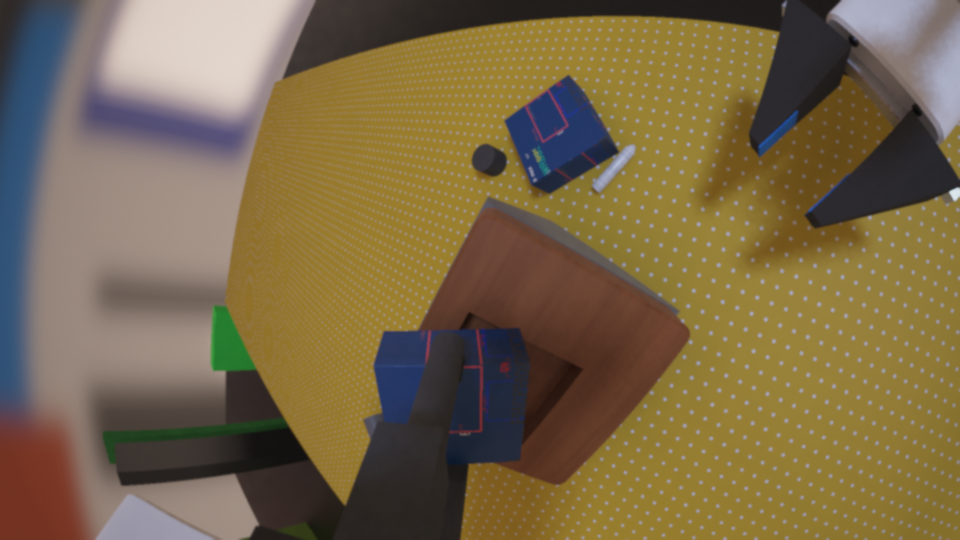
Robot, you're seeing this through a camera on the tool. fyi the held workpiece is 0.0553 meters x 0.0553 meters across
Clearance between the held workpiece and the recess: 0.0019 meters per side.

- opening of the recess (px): [496, 389]
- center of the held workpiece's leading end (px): [453, 382]
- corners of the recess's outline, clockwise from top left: [468, 311], [583, 368], [517, 450], [415, 404]
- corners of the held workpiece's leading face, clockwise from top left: [383, 330], [519, 327], [512, 423], [399, 426]
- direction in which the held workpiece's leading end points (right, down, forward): [-0.07, -0.37, 0.93]
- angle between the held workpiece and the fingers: 7.4 degrees
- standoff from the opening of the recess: 0.009 m
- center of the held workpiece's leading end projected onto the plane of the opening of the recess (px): [456, 372]
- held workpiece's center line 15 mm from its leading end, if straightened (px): [448, 403]

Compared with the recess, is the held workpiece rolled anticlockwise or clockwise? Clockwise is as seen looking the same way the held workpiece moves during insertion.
anticlockwise

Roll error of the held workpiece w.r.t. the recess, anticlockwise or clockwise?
anticlockwise

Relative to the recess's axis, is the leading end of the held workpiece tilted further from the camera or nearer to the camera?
nearer

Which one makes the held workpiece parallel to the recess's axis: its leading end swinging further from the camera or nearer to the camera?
further

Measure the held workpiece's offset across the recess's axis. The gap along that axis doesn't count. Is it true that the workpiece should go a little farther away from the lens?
Yes

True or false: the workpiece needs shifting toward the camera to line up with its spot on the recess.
False
